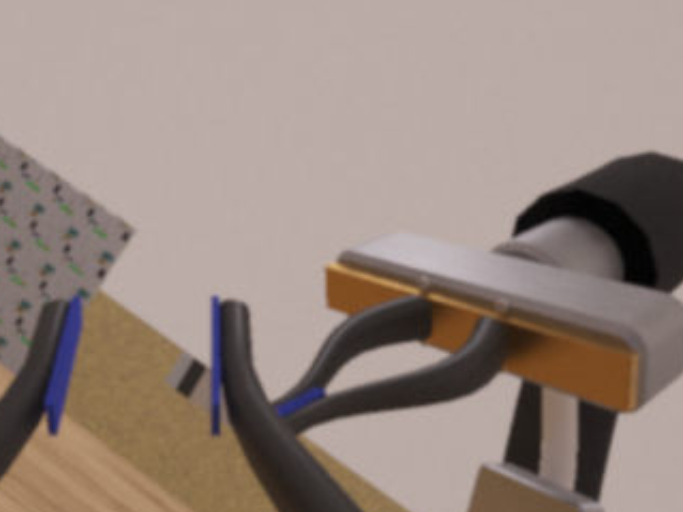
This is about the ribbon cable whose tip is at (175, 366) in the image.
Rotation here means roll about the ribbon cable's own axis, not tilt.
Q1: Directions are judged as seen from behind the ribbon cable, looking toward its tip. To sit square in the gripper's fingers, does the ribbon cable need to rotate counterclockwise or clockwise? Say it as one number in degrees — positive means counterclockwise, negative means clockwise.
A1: 0
